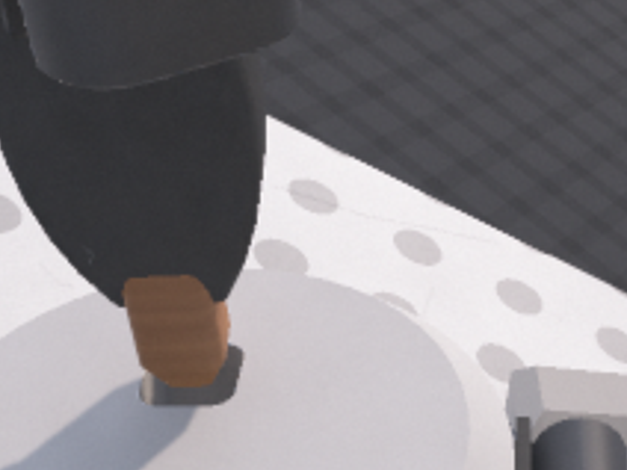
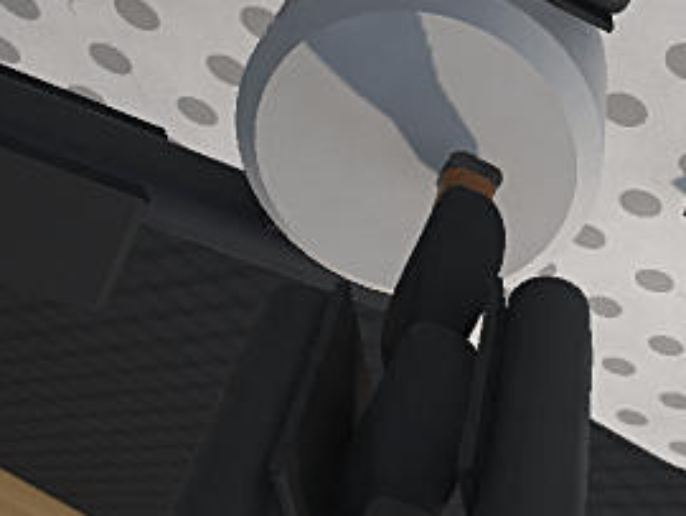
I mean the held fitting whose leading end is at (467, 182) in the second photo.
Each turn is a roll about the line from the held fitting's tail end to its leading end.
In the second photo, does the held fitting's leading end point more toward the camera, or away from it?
away
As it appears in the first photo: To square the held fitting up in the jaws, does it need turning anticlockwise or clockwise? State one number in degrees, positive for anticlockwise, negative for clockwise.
30
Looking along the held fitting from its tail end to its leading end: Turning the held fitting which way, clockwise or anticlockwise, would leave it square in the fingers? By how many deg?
anticlockwise, 30 degrees
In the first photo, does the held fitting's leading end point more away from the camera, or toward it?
away
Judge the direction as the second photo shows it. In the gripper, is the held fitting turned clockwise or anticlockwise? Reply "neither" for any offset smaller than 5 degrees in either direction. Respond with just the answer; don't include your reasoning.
clockwise
